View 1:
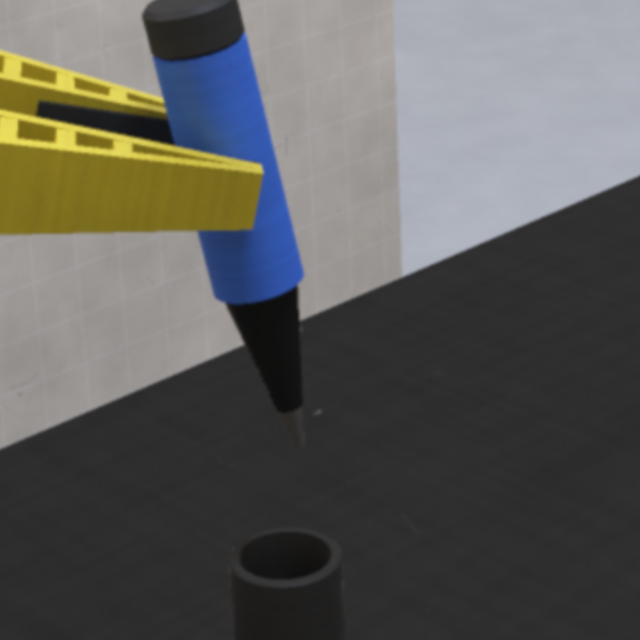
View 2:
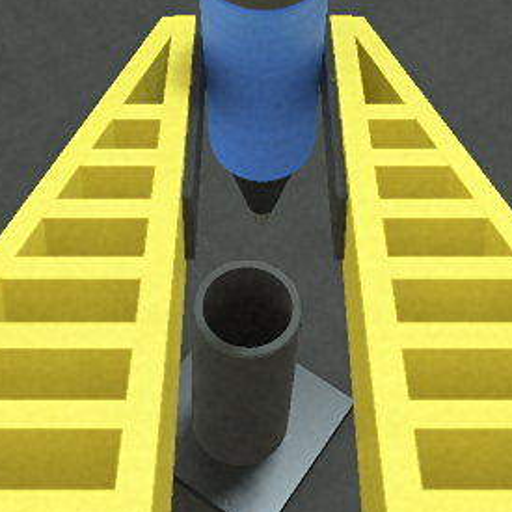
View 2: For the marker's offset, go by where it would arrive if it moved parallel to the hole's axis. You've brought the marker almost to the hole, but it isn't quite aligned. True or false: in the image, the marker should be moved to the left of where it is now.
True

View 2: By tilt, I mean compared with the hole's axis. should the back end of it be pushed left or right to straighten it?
right

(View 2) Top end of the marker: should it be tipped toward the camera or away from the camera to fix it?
away

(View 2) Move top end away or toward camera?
away

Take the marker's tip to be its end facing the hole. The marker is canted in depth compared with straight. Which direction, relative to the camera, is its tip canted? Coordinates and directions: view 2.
Away from the camera

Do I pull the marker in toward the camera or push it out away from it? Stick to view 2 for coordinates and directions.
Pull it in toward the camera, 4 mm.

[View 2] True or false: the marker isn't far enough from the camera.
False

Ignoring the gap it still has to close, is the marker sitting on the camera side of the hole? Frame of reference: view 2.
No
